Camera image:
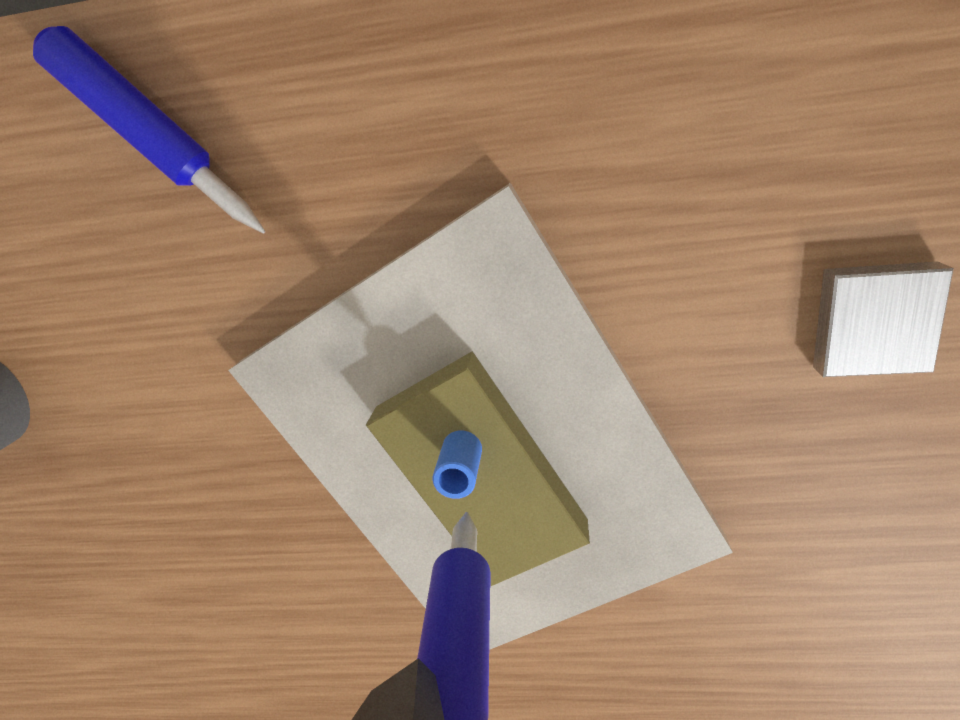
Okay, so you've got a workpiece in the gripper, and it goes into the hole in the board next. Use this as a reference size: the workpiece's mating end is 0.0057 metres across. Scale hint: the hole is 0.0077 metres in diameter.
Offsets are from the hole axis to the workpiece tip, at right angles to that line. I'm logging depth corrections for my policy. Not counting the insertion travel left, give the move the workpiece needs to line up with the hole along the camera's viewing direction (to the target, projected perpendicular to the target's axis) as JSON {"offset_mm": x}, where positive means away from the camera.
{"offset_mm": -2}

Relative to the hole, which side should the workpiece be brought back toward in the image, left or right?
Left

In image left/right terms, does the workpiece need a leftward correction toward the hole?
Yes

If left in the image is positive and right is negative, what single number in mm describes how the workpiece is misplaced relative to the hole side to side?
-5 mm

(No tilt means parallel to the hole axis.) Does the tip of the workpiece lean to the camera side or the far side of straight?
It leans to the far side, by 8°.

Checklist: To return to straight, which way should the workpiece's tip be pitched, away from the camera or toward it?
The tip should be pitched 8° toward the camera.

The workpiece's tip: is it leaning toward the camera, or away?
away

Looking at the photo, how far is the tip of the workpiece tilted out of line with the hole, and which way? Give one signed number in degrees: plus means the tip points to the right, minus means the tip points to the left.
-3°
